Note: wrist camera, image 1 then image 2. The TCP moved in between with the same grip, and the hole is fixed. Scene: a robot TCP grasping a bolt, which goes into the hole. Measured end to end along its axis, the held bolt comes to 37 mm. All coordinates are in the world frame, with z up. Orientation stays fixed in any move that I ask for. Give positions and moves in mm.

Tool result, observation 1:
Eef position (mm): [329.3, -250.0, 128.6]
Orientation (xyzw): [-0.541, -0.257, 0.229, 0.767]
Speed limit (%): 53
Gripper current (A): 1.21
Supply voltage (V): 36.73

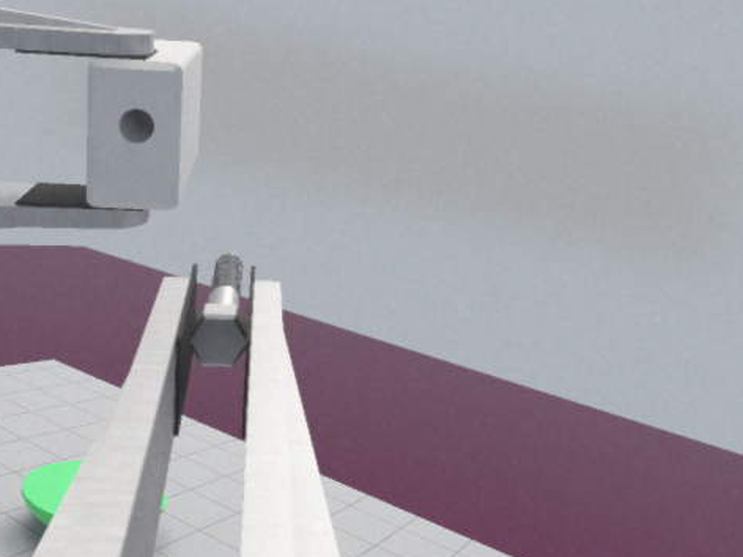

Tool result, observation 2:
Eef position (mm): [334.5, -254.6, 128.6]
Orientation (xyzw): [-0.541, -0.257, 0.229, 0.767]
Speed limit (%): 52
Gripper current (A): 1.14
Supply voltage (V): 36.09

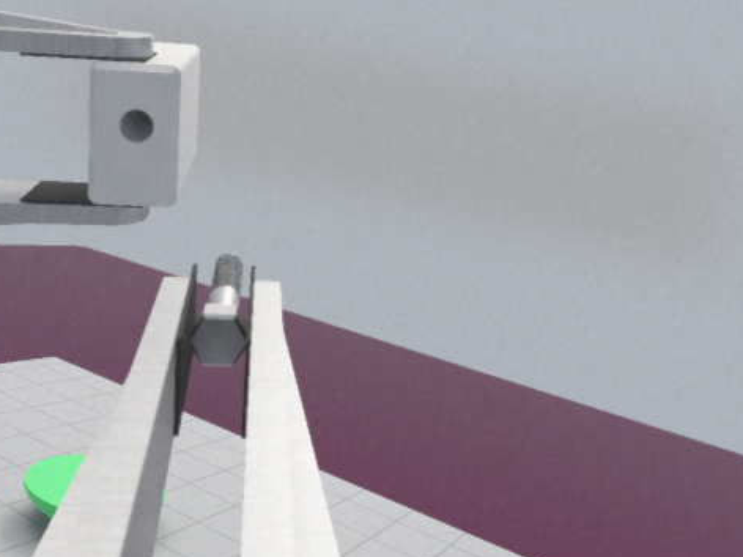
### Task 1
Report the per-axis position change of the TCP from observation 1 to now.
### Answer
[5.2, -4.6, 0.0]
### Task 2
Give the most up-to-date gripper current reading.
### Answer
1.14 A
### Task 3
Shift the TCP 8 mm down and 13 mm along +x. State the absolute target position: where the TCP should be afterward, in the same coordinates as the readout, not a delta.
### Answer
[347.5, -254.6, 120.6]
